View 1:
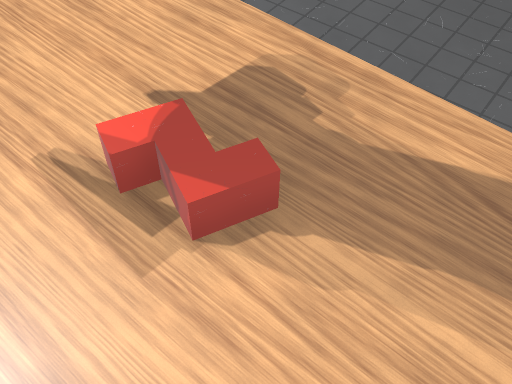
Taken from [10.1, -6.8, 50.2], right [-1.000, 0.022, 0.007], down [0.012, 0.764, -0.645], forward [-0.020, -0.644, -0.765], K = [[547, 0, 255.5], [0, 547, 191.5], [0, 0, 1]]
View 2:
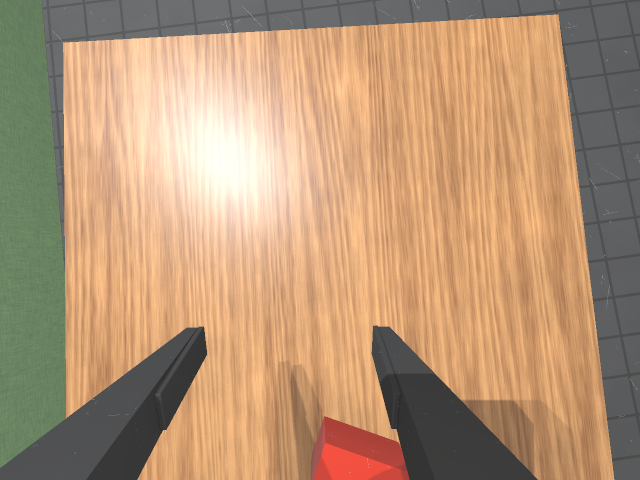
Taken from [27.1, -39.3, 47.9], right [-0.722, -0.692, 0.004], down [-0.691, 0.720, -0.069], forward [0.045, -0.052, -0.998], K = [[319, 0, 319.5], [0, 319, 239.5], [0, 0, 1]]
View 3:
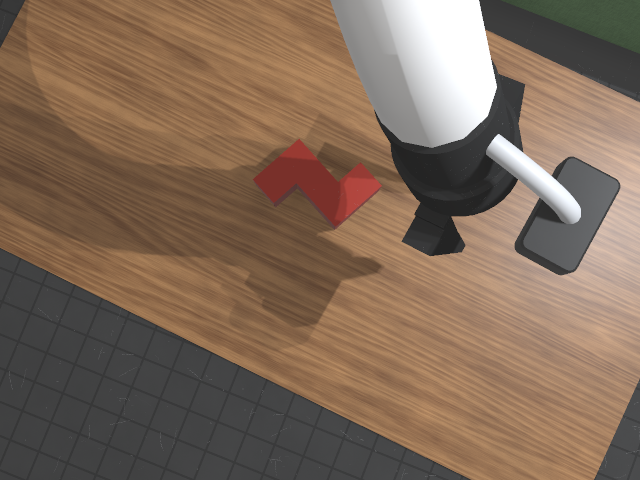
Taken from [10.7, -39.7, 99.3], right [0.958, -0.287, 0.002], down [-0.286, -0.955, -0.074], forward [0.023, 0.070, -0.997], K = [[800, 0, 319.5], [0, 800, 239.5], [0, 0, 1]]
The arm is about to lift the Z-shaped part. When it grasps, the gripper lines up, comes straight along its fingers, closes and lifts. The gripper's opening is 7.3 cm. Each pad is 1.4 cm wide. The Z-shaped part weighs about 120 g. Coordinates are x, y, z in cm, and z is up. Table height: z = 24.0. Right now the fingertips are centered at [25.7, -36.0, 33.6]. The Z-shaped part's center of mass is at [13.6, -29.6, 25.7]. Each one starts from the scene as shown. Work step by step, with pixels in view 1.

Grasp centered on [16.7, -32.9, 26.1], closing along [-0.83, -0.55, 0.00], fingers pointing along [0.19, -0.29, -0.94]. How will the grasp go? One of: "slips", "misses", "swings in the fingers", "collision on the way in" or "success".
Open fingertips: [87, 147] and [189, 103]
Their height above the table: 2.1 cm
Way in: clear.
The fingers overlap it by 1.7 cm from their tips.
Width at the pads: 5.7 cm
Once gripped, the pads press on it about 5° from head-on.
Weight: about 120 g
Center of mass: [187, 166]
The pads can hold that.
Answer: success

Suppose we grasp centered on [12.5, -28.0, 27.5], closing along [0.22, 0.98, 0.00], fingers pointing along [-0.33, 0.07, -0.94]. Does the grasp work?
Open fingertips: [184, 215] and [217, 122]
Their height above the table: 3.5 cm
Way in: clear.
The fingers overlap it by 0.2 cm from their tips.
They meet a corner or a slope.
That's too steep for friction to hold.
Answer: No

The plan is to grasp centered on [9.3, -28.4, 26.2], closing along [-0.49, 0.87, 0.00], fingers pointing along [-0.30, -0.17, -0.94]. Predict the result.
Open fingertips: [228, 138] and [292, 217]
Their height above the table: 2.2 cm
Way in: clear.
The fingers overlap it by 1.6 cm from their tips.
Width at the pads: 3.0 cm
Once gripped, the pads press on it head-on.
Weight: about 120 g
Center of mass: [187, 166]
The pads can hold that.
Answer: It's held firmly, and lifts cleanly.

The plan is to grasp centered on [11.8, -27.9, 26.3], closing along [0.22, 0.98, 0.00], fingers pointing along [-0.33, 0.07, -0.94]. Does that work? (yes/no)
Open fingertips: [198, 230] and [229, 138]
Their height above the table: 2.3 cm
Way in: clear.
The fingers overlap it by 1.5 cm from their tips.
Width at the pads: 5.2 cm
Once gripped, the pads press on it about 20° from head-on.
Weight: about 120 g
Center of mass: [187, 166]
The pads can hold that.
Answer: yes

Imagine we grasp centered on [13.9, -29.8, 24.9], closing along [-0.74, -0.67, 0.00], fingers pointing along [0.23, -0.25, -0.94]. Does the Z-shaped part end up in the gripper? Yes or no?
Open fingertips: [134, 203] and [227, 144]
Their height above the table: 0.9 cm
Way in: clear.
The fingers overlap it by 2.9 cm from their tips.
Width at the pads: 3.6 cm
Once gripped, the pads press on it head-on.
Weight: about 120 g
Center of mass: [187, 166]
The pads can hold that.
Answer: Yes

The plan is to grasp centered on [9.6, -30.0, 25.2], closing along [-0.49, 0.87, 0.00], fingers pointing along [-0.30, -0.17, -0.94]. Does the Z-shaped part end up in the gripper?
Open fingertips: [225, 131] and [285, 206]
Their height above the table: 1.2 cm
Way in: clear.
The fingers overlap it by 2.7 cm from their tips.
Width at the pads: 2.8 cm
Once gripped, the pads press on it head-on.
Weight: about 120 g
Center of mass: [187, 166]
The pads can hold that.
Answer: Yes.

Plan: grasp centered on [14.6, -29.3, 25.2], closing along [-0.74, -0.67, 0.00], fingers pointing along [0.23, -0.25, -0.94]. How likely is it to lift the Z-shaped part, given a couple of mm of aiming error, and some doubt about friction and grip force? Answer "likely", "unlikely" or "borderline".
Open fingertips: [121, 207] and [216, 146]
Their height above the table: 1.2 cm
Way in: clear.
The fingers overlap it by 2.7 cm from their tips.
Width at the pads: 3.3 cm
Once gripped, the pads press on it head-on.
Weight: about 120 g
Center of mass: [187, 166]
The pads can hold that.
Answer: likely
